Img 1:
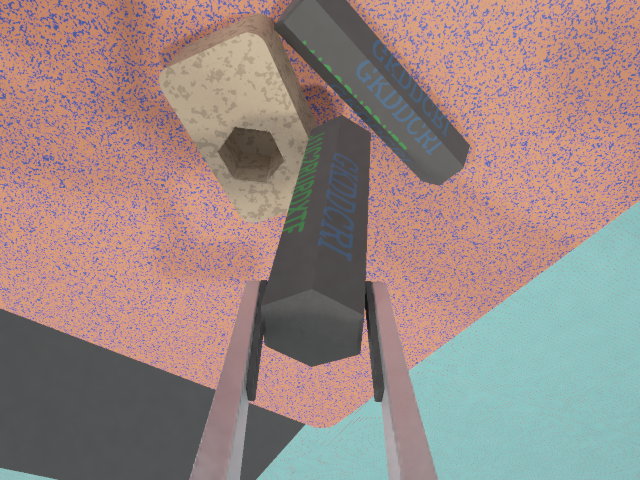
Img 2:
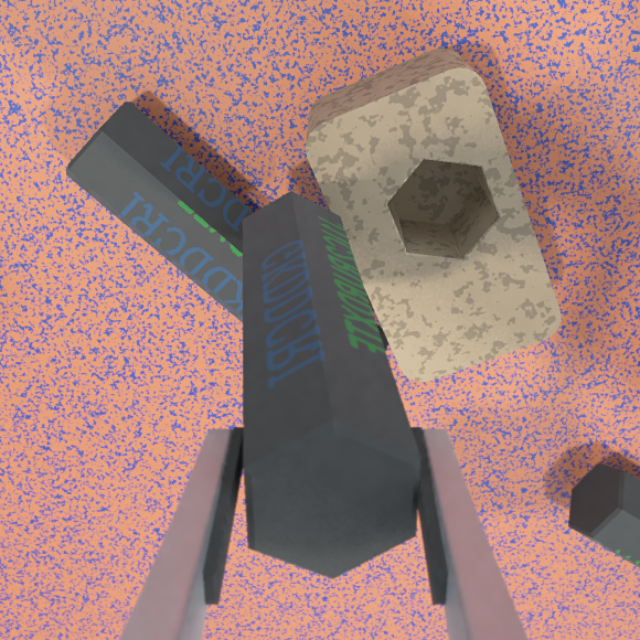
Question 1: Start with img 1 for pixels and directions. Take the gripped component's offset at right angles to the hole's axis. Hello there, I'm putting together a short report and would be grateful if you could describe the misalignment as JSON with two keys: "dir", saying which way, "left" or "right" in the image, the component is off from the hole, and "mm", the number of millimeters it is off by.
{"dir": "right", "mm": 42.3}

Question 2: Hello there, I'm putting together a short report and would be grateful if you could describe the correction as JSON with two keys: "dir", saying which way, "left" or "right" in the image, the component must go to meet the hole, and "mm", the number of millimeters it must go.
{"dir": "left", "mm": 42.3}

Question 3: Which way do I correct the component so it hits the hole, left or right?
left

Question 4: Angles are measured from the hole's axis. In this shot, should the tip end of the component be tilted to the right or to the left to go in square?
It should be tilted to the left.

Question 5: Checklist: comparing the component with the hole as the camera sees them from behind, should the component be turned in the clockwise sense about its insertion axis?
No

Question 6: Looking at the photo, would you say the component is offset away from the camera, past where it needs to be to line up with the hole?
No

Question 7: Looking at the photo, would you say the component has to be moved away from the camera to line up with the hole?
Yes

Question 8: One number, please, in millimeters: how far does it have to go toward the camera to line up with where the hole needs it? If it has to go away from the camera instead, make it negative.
-13.5 mm
